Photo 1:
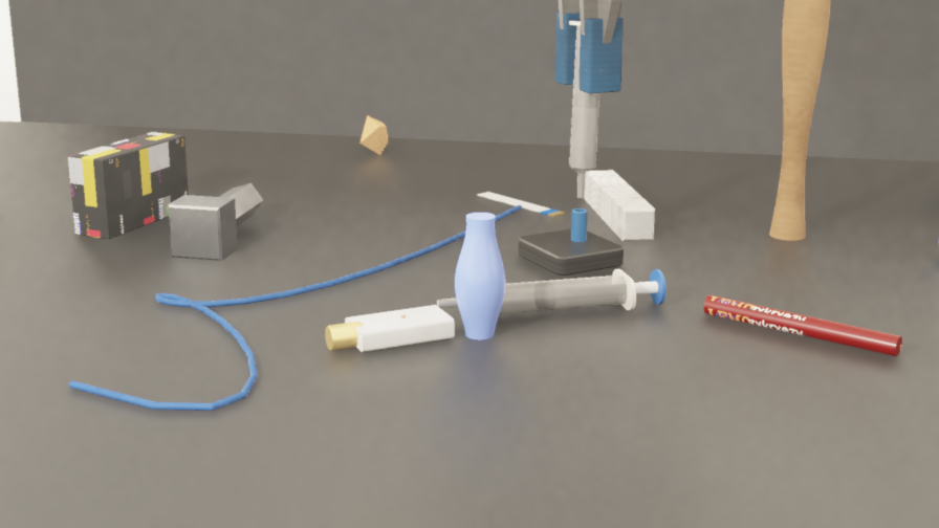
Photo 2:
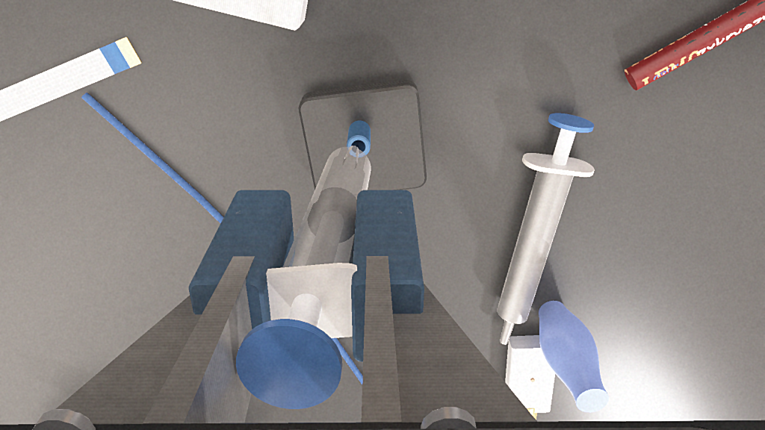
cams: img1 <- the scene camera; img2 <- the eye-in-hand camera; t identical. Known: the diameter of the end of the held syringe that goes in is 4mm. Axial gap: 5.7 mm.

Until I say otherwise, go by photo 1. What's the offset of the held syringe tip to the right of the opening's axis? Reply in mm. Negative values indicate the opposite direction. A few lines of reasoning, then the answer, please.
Tip at [580, 197], opening at [579, 210]
Gap along the axis ≈ 5.7 mm
Pushed straight in, it lands at [580, 209]
Its miss has a component of 0.5 px to the right
Scale that way ≈ 2.17 px/mm
Offset = 0.5 / 2.17 = 0.2 mm
Final answer: 0.2

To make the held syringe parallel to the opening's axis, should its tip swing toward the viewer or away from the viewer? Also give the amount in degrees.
4 degrees away

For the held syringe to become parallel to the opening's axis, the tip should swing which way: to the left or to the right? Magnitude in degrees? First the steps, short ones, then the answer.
Tip at [580, 197]
30 mm back along its center line: [584, 132]
If it were straight, that would be at [582, 133]
The difference has a component of 1.5 px to the right
At about 2.21 px/mm, that's 1.5 / 2.21 = 0.7 mm
Its tail end leans asin(0.7 / 30) = 1° that way, so its tip points to the left
Final answer: 1 degree right

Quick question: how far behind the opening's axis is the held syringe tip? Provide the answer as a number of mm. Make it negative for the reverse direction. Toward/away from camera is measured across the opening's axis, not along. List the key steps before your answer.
Photo 1: tip at [580, 197], opening at [579, 210]
Photo 2: tip at [353, 151], opening at [358, 146]
Let g be the gap along the axis, d the offset away from photo 1's camera, and s the offset to the right in photo 1
s ≈ 0.2 mm
In photo 1 it looks 5.9 mm out along the axis: 0.97 g + 0.26 d = 5.9
In photo 2 it looks -1.3 mm across the axis (right is positive): -0.93 d + 0.37 s = -1.3
Solving: g = 5.7 mm, d = 1.5 mm
Final answer: 1.5
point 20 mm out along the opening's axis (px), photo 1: [581, 167]
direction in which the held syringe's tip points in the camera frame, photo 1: [-0.03, 0.97, 0.23]
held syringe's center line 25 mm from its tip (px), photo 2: [344, 182]
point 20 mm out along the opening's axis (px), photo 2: [356, 173]
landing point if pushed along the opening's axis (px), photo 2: [354, 144]
